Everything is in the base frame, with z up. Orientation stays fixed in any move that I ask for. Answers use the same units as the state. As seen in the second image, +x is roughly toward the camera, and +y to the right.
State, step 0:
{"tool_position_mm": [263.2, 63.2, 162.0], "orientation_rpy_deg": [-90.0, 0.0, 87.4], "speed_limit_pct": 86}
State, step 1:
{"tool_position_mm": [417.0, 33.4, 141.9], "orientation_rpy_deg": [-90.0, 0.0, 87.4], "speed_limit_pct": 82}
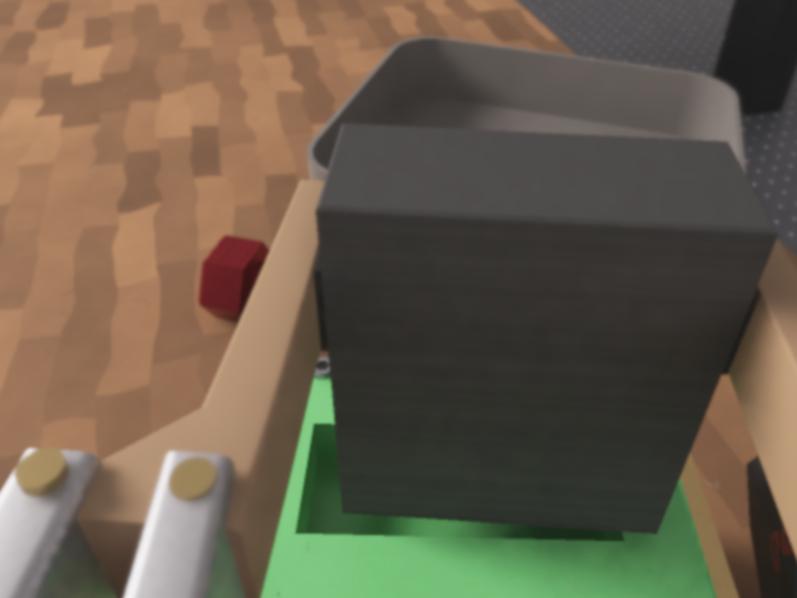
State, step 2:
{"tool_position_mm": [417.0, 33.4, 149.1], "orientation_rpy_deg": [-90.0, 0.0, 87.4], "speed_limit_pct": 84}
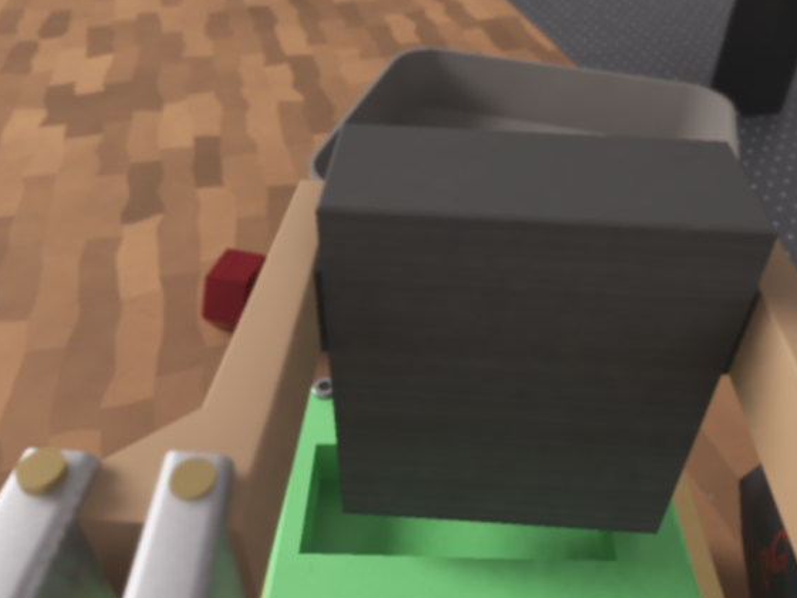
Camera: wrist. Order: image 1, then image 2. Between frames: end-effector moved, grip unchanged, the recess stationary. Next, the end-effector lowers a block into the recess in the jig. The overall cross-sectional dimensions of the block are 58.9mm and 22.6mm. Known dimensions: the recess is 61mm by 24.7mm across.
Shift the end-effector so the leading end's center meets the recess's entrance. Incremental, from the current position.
[1.5, -7.8, -7.3]
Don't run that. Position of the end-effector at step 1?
[417.0, 33.4, 141.9]
